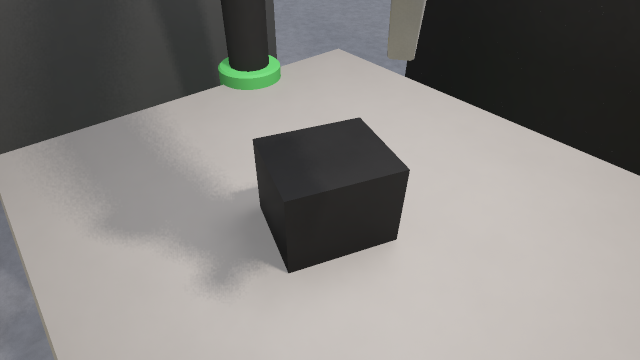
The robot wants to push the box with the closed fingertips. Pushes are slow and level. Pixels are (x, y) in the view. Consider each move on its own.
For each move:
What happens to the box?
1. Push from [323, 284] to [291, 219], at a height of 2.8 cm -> It slides, and turns clockwise by about 30° (seen from above).
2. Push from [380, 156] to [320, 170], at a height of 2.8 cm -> It slides, and turns counterclockwise by about 30° (seen from above).
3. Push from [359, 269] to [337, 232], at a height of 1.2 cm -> It slides along with almost no turn.
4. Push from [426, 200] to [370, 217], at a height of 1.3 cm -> It slides, and turns clockwise by about 15° (seen from above).
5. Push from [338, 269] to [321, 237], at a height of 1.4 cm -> It slides, and turns clockwise by about 10° (seen from above).
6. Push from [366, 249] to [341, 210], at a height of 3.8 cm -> It slides along with almost no turn.
